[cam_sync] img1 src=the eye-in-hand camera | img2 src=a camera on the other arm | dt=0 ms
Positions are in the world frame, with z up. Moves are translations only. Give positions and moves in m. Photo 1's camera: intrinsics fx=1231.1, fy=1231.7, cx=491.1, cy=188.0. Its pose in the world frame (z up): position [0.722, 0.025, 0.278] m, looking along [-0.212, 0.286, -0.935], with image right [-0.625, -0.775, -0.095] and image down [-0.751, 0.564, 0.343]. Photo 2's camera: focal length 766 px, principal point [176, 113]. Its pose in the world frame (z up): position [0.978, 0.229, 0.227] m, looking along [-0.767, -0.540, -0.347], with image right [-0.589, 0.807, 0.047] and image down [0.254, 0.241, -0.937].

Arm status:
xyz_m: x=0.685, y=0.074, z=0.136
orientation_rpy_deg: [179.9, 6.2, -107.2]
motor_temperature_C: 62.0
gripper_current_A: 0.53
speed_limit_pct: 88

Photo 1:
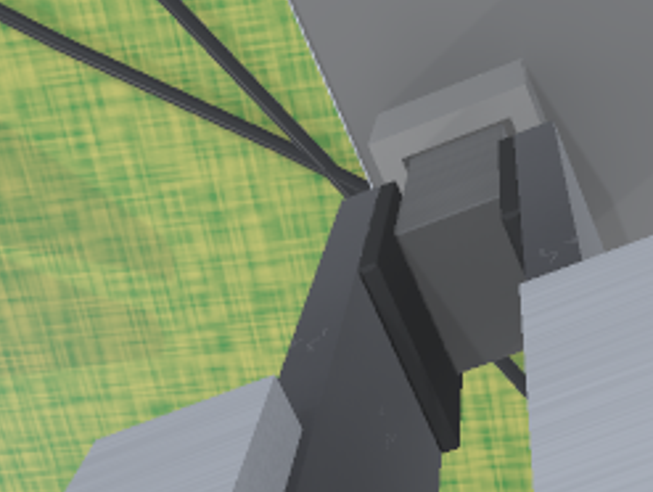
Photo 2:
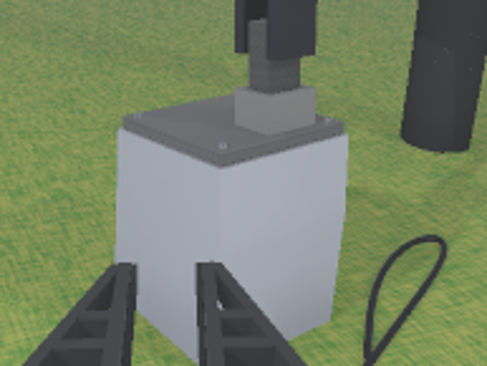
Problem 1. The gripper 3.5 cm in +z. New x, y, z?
x=0.685, y=0.074, z=0.171

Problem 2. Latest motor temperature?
62.0 C
